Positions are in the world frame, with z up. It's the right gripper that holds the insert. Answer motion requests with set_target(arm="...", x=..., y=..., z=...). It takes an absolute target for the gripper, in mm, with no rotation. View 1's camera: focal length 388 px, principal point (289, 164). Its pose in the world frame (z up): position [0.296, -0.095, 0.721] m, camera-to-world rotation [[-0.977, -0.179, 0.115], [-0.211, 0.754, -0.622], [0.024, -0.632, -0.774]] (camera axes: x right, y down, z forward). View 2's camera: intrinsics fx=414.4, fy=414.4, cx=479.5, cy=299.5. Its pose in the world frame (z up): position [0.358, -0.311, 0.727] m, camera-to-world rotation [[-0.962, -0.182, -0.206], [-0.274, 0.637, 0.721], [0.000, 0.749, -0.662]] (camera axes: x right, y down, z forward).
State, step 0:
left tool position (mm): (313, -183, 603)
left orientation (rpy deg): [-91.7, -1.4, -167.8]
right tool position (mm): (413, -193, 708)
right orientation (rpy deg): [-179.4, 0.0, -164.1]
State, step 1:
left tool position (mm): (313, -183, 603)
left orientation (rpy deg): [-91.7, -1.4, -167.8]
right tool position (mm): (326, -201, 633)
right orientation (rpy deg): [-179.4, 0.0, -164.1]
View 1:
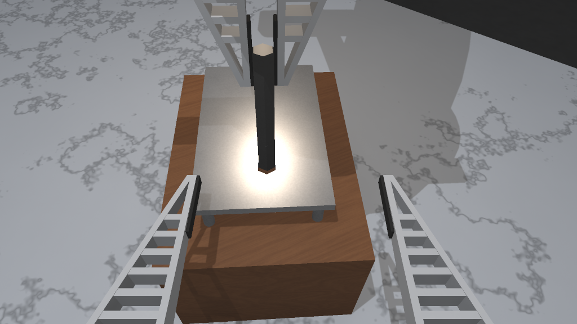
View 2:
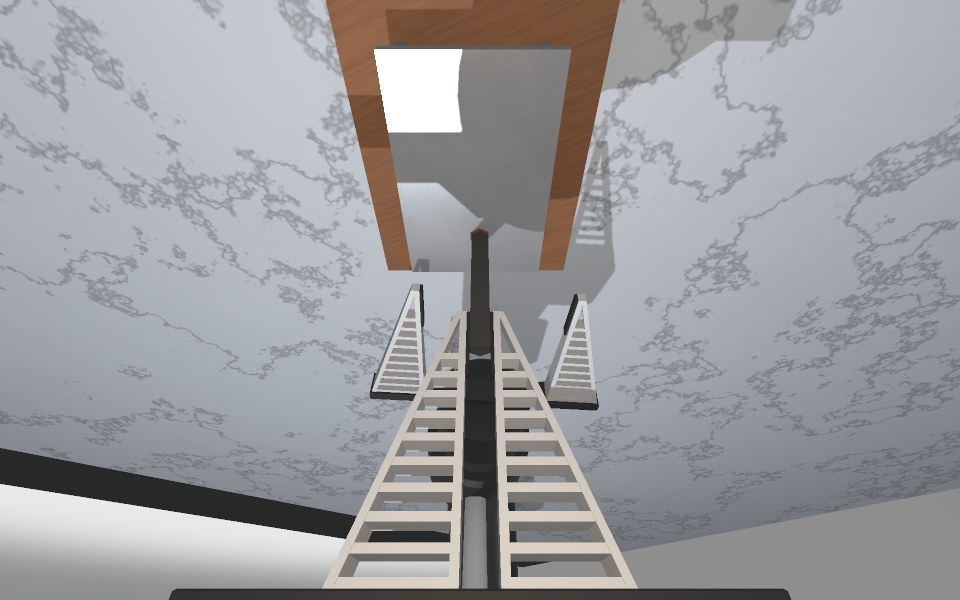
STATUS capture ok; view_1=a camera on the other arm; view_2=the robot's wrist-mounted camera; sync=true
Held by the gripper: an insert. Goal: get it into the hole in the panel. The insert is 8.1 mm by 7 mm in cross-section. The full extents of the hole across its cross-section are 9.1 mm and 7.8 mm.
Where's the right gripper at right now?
(326, -201, 633)

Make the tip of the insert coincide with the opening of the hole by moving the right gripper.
set_target(arm="right", x=326, y=-201, z=632)
